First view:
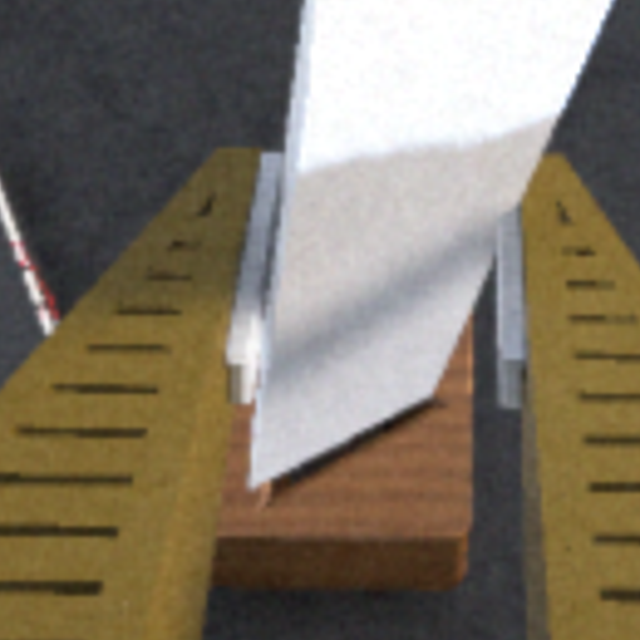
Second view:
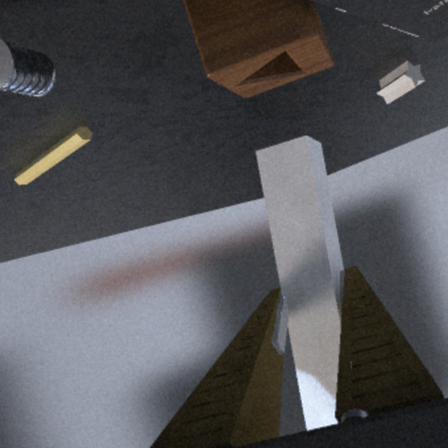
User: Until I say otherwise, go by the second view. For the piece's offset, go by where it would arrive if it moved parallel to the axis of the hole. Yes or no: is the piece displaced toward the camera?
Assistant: Yes

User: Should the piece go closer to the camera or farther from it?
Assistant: Farther

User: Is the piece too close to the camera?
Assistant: Yes.

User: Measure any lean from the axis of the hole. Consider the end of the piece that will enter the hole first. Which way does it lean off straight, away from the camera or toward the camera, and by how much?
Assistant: Toward the camera, 2.1°

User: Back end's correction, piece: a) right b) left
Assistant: a

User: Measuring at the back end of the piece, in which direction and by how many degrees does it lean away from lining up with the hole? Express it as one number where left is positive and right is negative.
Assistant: +7.2°

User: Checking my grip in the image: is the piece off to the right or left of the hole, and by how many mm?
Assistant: Left, 1 mm

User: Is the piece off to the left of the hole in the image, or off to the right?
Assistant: It's off to the left.

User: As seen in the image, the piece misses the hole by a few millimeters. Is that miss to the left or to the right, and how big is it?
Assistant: To the left, 1 mm
